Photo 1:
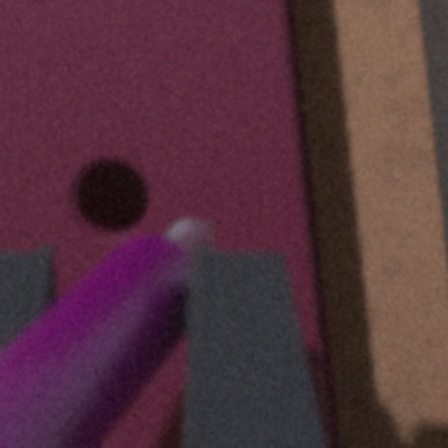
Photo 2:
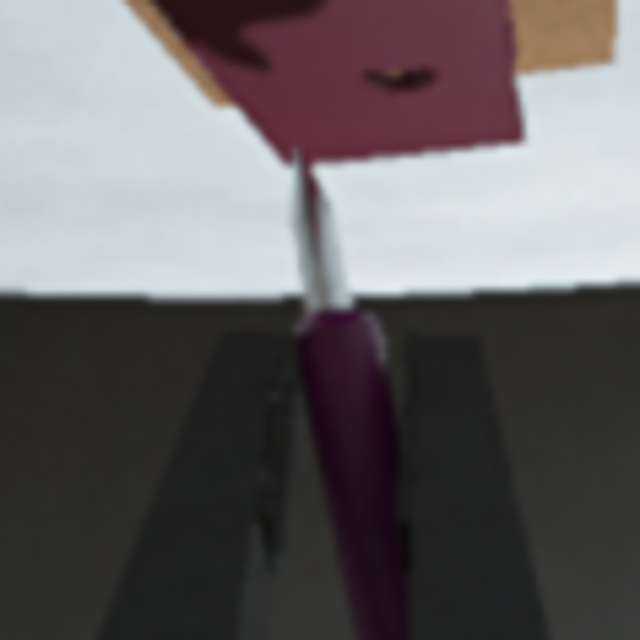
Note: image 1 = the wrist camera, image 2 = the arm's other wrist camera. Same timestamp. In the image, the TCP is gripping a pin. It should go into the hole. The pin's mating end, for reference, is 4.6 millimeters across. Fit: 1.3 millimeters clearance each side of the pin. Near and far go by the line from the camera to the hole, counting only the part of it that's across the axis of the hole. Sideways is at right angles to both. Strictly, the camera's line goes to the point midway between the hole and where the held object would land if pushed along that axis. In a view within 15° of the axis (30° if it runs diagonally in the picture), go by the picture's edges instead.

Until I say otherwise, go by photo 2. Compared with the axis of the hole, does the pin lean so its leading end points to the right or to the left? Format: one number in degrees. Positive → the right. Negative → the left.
-8
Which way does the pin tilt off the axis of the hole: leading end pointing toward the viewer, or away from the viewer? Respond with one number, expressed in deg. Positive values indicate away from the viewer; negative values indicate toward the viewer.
-1
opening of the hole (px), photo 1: (111,201)
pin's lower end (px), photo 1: (210,225)
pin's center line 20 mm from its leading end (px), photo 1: (149,292)
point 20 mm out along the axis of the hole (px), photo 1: (68,269)
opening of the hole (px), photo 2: (397,79)
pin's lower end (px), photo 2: (298,148)
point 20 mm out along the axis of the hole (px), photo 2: (410,264)
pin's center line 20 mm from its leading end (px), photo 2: (335,336)
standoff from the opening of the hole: 6.9 mm
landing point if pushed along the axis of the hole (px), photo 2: (296,86)
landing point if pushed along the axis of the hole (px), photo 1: (218,203)
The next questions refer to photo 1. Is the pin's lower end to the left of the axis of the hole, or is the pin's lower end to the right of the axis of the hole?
right
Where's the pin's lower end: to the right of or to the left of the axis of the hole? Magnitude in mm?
9.6 mm right
